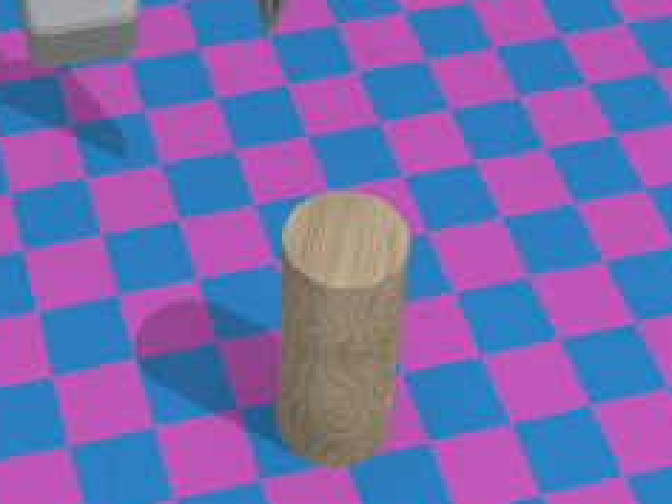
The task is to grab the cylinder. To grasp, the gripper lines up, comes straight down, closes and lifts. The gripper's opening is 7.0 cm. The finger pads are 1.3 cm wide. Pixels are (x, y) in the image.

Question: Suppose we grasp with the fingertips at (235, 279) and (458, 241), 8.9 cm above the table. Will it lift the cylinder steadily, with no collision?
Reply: Yes
